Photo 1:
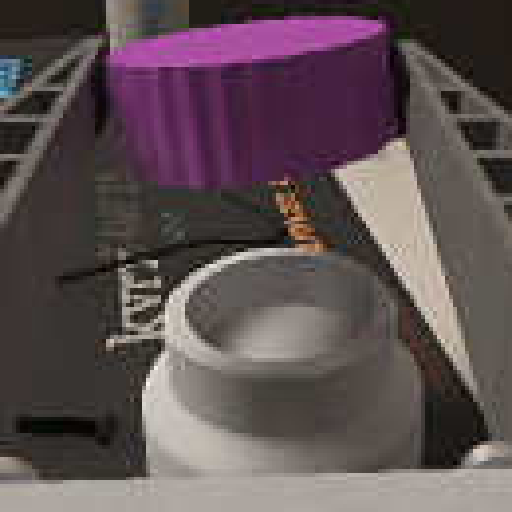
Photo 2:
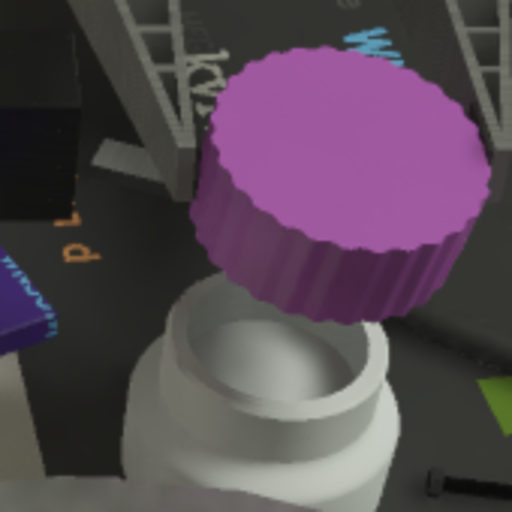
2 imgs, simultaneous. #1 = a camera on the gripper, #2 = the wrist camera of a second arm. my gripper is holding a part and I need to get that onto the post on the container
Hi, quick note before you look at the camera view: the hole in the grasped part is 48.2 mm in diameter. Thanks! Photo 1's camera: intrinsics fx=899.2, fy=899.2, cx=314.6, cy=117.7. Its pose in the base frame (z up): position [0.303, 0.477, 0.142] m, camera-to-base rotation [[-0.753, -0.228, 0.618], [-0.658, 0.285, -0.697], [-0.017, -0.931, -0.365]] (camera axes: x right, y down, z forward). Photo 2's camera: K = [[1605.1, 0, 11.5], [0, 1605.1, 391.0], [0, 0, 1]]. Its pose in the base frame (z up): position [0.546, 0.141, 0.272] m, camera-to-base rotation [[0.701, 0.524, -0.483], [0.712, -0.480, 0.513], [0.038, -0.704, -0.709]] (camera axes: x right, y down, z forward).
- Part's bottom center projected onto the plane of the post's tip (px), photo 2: [293, 345]
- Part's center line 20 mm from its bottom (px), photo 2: [350, 147]
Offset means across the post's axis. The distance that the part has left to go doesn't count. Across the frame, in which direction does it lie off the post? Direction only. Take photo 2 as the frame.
right
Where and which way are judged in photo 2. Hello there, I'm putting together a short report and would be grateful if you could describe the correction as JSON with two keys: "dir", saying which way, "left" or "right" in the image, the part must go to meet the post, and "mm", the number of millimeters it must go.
{"dir": "left", "mm": 3.6}
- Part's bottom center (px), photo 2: [321, 219]
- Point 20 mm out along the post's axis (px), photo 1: [277, 216]
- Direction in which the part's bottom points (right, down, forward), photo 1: [0.10, 0.97, 0.23]
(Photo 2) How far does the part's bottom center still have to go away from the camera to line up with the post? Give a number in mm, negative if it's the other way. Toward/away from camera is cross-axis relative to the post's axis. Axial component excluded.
1.9
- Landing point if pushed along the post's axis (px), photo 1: [265, 296]
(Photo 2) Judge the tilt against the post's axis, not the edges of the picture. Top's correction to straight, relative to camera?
7° away from the camera.
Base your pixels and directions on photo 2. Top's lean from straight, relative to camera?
7° toward the camera.
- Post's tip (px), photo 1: [280, 302]
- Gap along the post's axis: 34.4 mm
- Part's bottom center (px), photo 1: [259, 144]
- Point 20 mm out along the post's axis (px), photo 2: [293, 265]
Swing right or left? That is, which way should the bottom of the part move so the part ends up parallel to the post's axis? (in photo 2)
Right
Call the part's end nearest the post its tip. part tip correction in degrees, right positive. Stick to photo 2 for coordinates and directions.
6
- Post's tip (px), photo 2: [277, 336]
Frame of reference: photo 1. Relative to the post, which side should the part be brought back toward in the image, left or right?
Right
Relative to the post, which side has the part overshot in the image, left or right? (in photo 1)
Left
